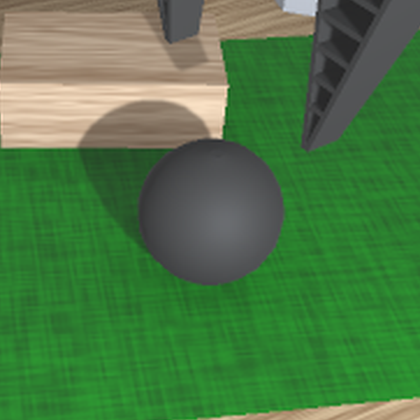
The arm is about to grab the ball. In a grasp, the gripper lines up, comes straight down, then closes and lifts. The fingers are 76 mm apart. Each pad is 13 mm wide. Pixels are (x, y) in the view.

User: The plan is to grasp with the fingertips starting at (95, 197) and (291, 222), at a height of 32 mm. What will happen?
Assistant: It's held firmly, and lifts cleanly.
